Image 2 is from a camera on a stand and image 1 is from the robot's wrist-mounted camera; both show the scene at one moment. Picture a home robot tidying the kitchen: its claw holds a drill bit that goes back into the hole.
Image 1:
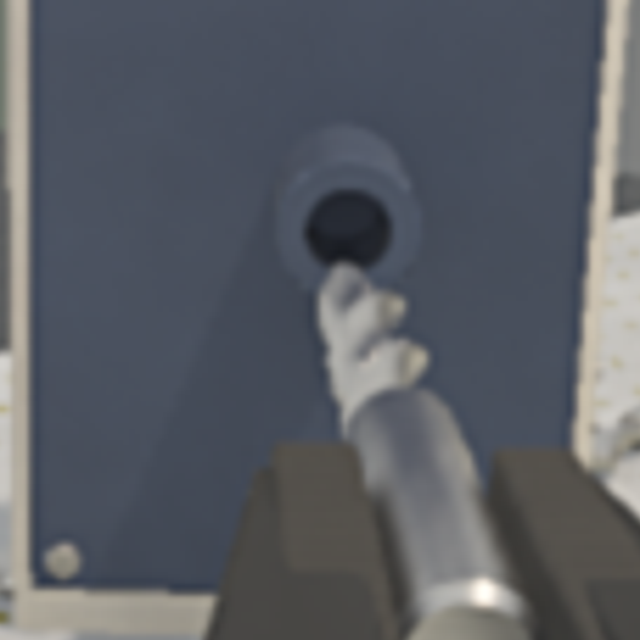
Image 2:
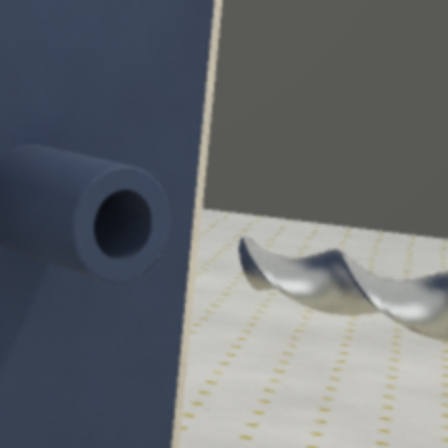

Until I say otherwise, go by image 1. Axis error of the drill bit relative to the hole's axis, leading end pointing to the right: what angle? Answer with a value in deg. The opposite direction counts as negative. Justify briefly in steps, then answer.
Leading end at [357, 299]
50 mm back along its center line: [395, 423]
If it were straight, that would be at [382, 441]
The difference has a component of 12.6 px to the right
At about 12.16 px/mm, that's 12.6 / 12.16 = 1.0 mm
Its tail end leans asin(1.0 / 50) = 1° that way, so its leading end points to the left
So: -1
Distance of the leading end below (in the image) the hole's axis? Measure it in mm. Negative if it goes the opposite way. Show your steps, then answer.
Leading end at [357, 299], hole at [348, 231]
Gap along the axis ≈ 35.8 mm
Pushed straight in, it lands at [346, 234]
Its miss has a component of 2.7 px toward the bottom of the picture
Scale that way ≈ 7.46 px/mm
Offset = 2.7 / 7.46 = 0.4 mm
So: +0.4
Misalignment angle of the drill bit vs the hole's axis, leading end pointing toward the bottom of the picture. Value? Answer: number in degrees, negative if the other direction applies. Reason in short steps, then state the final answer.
Leading end at [357, 299]
50 mm back along its center line: [395, 423]
If it were straight, that would be at [382, 441]
The difference has a component of 18.0 px toward the top of the picture
At about 11.47 px/mm, that's 18.0 / 11.47 = 1.6 mm
Its tail end leans asin(1.6 / 50) = 2° that way, so its leading end points toward the bottom of the picture
So: +2
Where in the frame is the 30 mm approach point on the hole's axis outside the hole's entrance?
[358, 283]
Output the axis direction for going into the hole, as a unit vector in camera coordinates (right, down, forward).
[0.02, -0.25, 0.97]
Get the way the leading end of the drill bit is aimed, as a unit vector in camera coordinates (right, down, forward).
[0.00, -0.22, 0.98]
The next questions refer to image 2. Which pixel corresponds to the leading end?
[252, 263]
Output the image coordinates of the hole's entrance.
[123, 224]
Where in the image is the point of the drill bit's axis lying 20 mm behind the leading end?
[340, 282]
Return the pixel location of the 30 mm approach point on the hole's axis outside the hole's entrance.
[230, 254]
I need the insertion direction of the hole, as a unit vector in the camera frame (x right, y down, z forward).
[-0.53, 0.03, 0.85]
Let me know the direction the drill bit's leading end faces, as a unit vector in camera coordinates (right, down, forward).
[-0.55, 0.06, 0.84]
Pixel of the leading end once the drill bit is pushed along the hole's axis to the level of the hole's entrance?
[121, 226]
